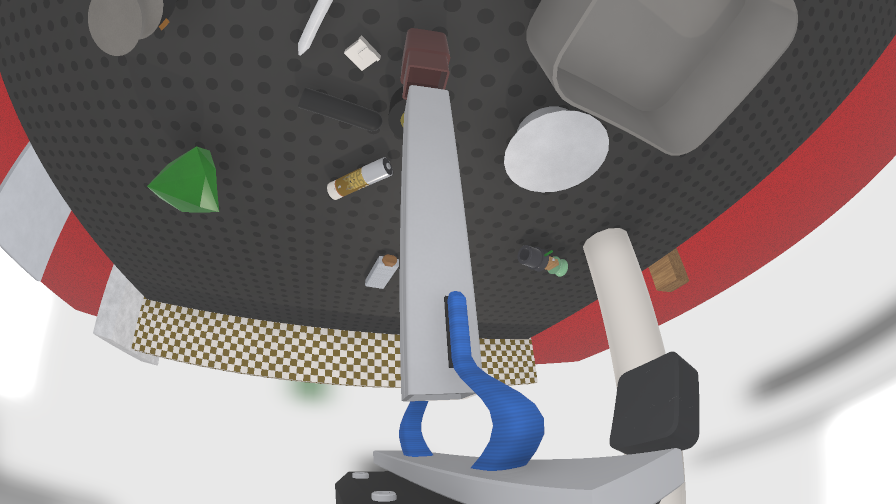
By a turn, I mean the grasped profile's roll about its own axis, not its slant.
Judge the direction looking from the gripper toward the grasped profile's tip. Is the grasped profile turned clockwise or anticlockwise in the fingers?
Anticlockwise
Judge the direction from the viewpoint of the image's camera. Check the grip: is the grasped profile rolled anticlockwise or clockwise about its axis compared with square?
Anticlockwise
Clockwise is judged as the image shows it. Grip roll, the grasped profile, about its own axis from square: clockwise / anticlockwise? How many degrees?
Anticlockwise, 9°
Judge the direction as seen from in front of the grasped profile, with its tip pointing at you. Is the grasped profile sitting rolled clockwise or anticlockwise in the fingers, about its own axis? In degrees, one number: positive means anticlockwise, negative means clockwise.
-9
